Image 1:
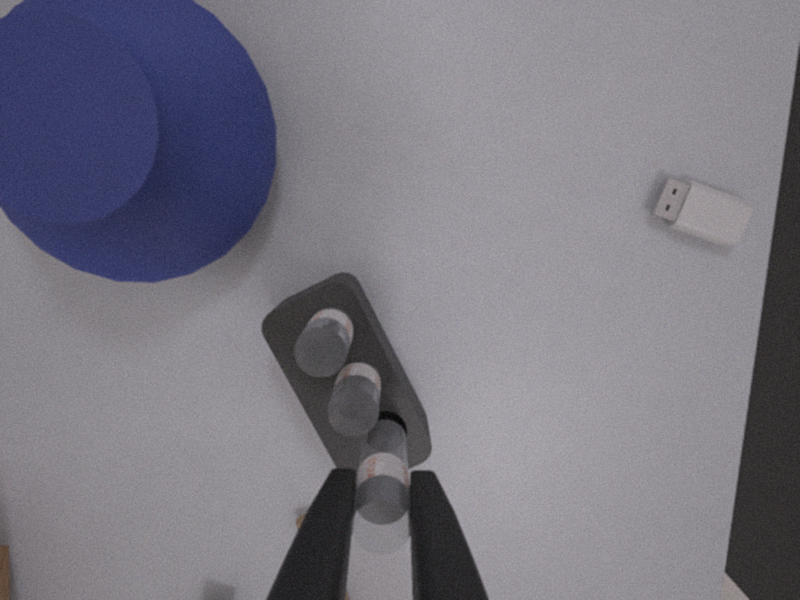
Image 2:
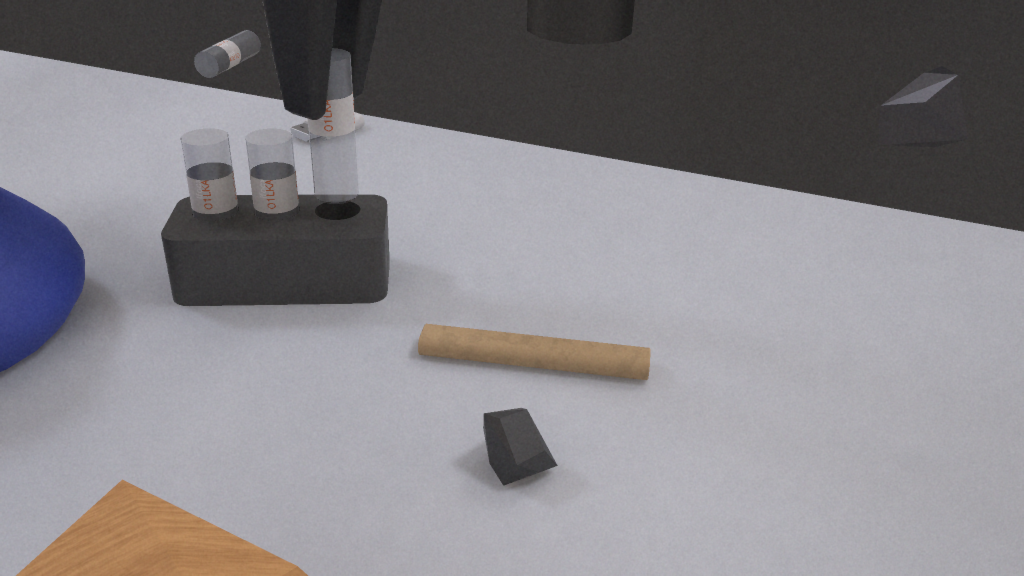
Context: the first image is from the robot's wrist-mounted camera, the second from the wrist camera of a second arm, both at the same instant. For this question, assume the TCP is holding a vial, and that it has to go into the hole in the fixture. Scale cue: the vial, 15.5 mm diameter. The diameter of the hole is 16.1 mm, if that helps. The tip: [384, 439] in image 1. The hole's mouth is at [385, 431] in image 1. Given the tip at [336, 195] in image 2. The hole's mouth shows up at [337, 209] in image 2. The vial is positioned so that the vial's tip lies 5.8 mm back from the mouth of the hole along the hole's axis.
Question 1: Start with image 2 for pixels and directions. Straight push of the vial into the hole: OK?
Yes. It's lined up and straight, so push it straight in.
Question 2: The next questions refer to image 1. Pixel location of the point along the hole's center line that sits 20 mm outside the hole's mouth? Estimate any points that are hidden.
[384, 458]
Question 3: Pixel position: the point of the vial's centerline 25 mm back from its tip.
[383, 476]
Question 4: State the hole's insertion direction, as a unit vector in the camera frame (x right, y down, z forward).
[-0.01, -0.19, 0.98]
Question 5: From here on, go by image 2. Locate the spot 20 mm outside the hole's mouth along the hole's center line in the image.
[333, 157]
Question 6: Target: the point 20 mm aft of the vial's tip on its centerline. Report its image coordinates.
[332, 142]
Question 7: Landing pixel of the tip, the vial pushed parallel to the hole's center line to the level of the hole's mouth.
[337, 210]
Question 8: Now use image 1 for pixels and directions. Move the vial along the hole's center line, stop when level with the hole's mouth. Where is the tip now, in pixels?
[384, 432]
